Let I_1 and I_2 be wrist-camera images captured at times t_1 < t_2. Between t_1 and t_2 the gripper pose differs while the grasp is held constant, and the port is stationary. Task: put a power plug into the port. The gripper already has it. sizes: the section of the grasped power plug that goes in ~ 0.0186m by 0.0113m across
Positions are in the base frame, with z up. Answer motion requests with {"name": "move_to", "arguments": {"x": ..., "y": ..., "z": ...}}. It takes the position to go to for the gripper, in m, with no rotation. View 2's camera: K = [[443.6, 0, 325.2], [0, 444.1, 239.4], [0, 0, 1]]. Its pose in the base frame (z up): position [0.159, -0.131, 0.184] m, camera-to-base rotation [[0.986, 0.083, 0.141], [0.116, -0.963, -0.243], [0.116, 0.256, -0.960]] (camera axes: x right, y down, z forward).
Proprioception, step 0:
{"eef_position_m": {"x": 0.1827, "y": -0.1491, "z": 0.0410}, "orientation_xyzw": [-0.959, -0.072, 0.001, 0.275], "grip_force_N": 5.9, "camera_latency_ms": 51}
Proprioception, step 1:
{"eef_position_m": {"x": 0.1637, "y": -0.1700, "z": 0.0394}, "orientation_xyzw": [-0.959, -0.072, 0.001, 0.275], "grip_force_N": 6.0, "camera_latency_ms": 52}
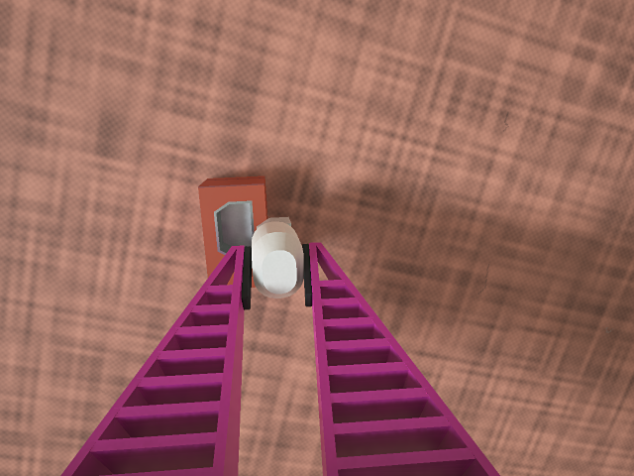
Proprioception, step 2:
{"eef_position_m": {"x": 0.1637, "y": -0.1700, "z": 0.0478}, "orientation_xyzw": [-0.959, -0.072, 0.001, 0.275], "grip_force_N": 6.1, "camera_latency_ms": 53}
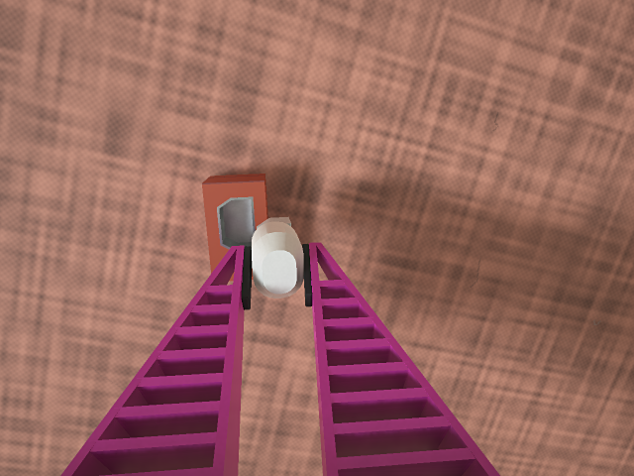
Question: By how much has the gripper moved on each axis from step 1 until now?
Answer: {"x": 0.0000, "y": 0.0000, "z": 0.0084}

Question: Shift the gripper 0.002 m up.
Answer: {"name": "move_to", "arguments": {"x": 0.1637, "y": -0.1700, "z": 0.0498}}
